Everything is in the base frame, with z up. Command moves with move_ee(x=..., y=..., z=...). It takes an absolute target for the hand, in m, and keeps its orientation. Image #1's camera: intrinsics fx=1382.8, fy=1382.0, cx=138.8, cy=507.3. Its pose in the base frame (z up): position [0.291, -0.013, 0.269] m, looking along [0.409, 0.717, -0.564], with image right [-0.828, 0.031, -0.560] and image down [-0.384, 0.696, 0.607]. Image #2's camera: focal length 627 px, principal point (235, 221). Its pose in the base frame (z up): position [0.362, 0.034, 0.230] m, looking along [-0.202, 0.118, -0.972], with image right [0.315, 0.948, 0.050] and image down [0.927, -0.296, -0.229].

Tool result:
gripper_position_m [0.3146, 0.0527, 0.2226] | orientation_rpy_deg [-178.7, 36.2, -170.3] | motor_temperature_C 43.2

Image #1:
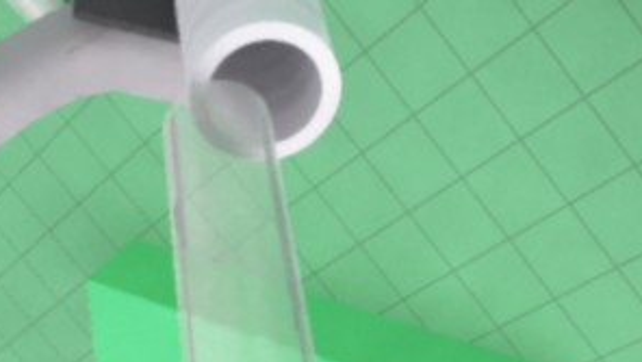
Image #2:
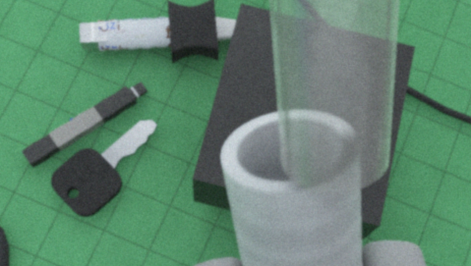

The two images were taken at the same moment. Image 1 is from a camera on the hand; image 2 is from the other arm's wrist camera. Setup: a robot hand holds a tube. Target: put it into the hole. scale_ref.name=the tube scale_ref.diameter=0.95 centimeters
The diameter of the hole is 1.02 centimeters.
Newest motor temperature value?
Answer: 43.2 C
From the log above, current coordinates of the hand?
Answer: [0.3146, 0.0527, 0.2226]
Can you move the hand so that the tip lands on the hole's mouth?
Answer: move_ee(x=0.3115, y=0.0498, z=0.2199)
